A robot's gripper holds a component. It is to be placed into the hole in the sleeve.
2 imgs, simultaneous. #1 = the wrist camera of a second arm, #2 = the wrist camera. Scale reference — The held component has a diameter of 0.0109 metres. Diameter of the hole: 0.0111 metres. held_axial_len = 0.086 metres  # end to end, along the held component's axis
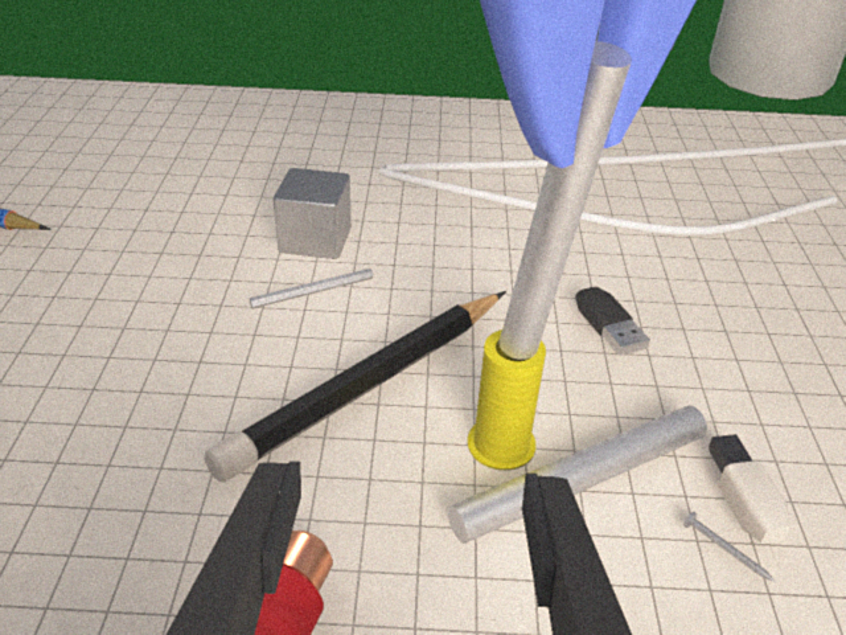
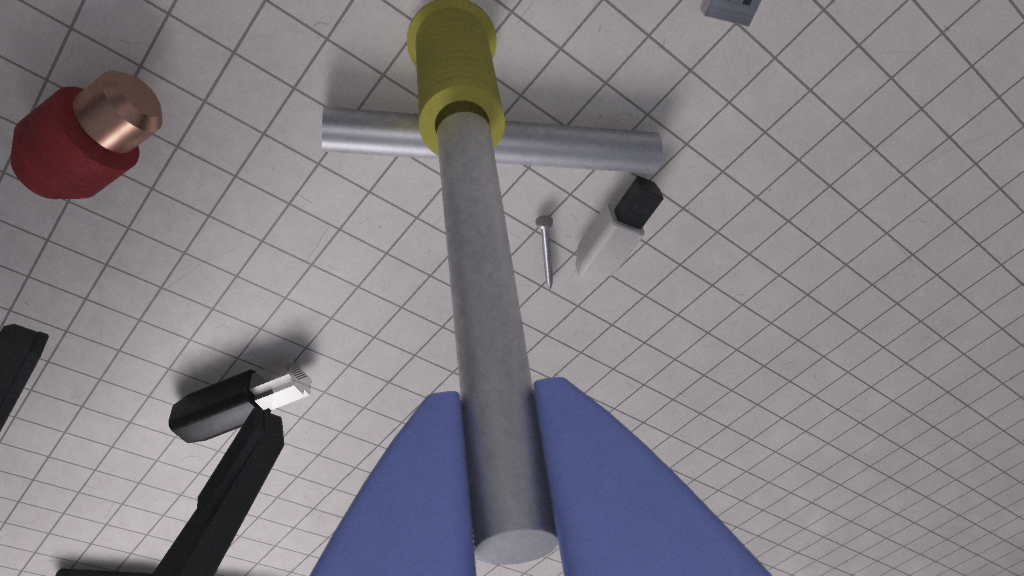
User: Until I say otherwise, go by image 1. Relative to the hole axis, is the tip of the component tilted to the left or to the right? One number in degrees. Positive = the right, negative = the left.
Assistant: -6
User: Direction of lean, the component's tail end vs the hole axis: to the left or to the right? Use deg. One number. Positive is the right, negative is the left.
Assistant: 6
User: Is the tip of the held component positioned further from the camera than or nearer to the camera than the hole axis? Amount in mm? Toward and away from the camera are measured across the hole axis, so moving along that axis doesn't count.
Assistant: 0.5 mm nearer
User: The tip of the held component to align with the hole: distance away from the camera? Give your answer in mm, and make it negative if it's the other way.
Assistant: 0.5
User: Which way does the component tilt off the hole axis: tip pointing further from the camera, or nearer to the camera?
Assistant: Further
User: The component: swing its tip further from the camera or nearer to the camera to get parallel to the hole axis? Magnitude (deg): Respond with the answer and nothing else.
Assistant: 5° nearer
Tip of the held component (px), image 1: [518, 344]
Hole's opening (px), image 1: [515, 348]
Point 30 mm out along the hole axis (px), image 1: [527, 260]
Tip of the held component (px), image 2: [463, 134]
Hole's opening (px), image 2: [462, 125]
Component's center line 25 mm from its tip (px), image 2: [474, 220]
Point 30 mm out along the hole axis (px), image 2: [473, 213]
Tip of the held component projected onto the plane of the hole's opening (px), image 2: [463, 129]
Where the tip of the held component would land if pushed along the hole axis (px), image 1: [517, 349]
